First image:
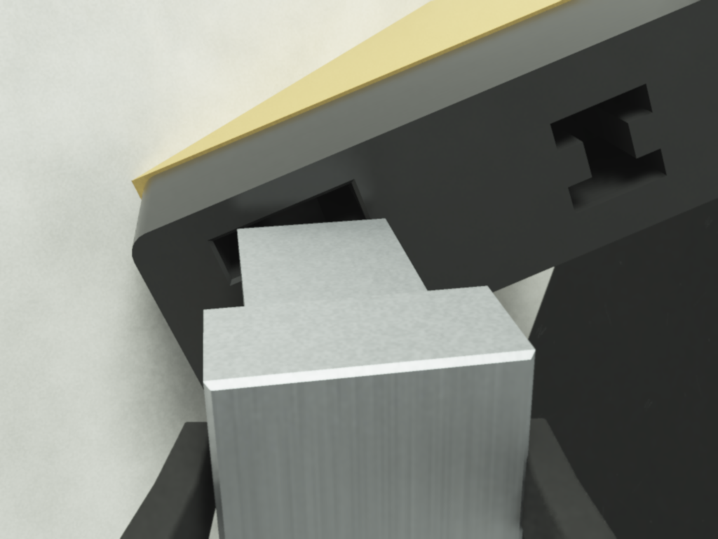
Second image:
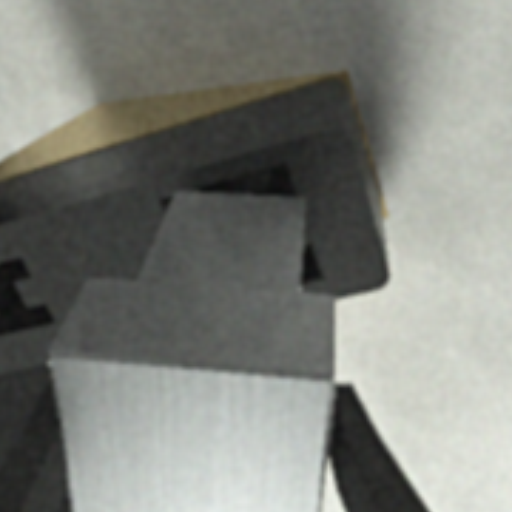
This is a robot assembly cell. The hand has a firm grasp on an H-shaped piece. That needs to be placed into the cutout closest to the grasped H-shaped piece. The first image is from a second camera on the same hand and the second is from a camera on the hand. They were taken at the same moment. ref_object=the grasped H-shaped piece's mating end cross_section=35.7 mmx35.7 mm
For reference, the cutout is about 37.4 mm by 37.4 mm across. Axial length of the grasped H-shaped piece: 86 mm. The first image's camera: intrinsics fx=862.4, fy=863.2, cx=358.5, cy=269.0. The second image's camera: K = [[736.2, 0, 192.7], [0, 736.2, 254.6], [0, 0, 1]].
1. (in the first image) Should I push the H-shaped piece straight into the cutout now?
No. Turn the H-shaped piece 20° counterclockwise, as seen from its rear end. Then guide it straight in.
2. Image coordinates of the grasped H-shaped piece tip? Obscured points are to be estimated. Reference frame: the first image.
[314, 289]
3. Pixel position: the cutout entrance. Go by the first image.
[310, 276]
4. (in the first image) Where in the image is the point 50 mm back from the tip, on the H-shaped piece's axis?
[343, 391]
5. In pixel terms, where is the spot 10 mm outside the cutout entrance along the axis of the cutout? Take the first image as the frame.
[315, 292]
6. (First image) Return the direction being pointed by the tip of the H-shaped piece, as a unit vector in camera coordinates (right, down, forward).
[-0.16, -0.38, 0.91]
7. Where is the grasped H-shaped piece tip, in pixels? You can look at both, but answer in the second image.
[239, 249]
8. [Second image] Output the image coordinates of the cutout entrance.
[242, 238]
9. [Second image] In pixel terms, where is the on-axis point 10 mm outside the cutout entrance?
[238, 255]
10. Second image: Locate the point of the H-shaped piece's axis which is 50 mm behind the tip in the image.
[216, 355]
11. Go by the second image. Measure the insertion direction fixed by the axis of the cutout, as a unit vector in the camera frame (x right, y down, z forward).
[0.17, -0.48, 0.86]
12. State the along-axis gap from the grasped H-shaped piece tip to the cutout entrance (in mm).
7.5 mm
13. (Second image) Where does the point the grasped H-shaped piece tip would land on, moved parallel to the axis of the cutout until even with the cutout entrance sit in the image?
[242, 237]
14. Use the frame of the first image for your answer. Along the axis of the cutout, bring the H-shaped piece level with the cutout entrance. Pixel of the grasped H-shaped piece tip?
[310, 277]
